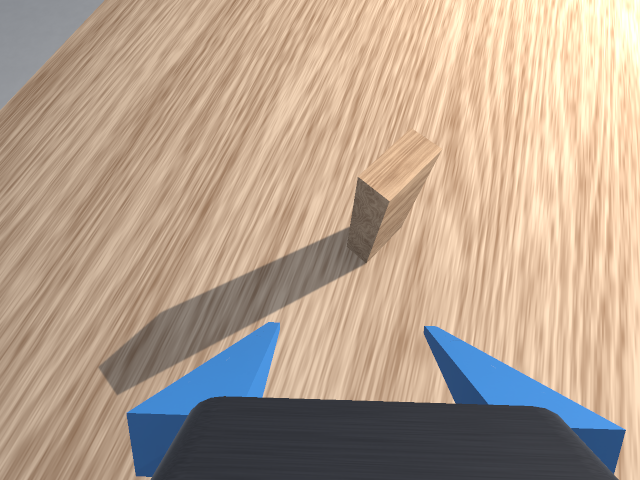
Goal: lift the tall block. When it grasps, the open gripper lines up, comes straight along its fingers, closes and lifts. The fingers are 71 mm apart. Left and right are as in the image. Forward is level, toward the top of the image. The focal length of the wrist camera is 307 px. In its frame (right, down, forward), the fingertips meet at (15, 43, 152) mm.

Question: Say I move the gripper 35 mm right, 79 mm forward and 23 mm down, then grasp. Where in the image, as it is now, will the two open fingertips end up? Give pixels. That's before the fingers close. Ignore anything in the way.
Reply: (343, 206) and (451, 208)

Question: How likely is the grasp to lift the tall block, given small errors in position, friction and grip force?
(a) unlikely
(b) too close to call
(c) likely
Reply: c

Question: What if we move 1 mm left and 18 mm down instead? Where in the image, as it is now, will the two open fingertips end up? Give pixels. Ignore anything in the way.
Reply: (283, 329) and (413, 333)

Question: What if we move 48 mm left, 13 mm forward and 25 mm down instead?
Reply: (206, 308) and (326, 310)
